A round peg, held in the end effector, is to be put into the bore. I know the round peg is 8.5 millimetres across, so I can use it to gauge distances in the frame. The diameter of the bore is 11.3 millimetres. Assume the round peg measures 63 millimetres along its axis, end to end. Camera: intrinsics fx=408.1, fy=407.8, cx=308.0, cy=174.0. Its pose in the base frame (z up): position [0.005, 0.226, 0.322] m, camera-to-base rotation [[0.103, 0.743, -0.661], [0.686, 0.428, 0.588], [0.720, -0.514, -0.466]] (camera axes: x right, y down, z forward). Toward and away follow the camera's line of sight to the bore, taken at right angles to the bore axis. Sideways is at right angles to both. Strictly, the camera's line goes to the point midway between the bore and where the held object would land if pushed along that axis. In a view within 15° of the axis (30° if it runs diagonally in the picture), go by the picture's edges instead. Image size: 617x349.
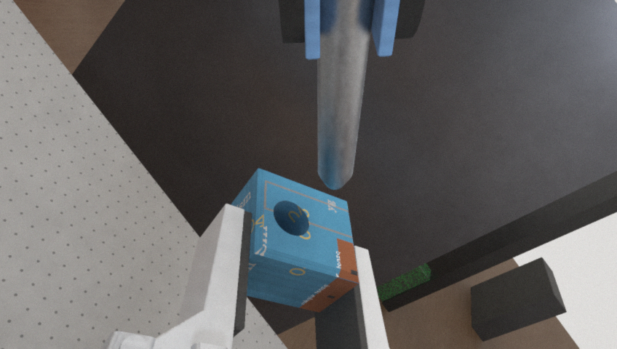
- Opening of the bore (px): x=291, y=217
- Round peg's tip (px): x=334, y=181
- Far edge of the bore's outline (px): x=301, y=208
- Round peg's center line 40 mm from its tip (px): x=342, y=50
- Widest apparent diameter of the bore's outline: 41 px
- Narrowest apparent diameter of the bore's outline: 28 px
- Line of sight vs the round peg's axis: 33.2 degrees
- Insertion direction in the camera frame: [-0.53, 0.60, 0.60]
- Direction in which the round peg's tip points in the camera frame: [0.02, 0.56, 0.83]
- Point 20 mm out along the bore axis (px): x=333, y=173
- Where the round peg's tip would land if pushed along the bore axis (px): x=297, y=220
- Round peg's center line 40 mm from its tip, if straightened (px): x=454, y=56

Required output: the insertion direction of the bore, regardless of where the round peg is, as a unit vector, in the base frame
[0.00, 0.24, -0.97]

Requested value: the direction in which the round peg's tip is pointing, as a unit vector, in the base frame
[-0.13, 0.74, -0.66]

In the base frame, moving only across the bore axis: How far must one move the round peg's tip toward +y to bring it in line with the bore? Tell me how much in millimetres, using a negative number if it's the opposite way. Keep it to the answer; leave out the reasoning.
-2

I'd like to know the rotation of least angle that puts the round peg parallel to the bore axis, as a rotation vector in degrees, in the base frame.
[-34, -8, -2]

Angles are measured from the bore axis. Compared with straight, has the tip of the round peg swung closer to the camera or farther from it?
farther

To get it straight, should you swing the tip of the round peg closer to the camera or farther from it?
closer

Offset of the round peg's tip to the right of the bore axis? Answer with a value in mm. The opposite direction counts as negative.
2

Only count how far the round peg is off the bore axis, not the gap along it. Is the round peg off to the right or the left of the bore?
It's off to the right.

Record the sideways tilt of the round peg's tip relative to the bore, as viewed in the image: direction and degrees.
Right, 21.0°

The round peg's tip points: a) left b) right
b
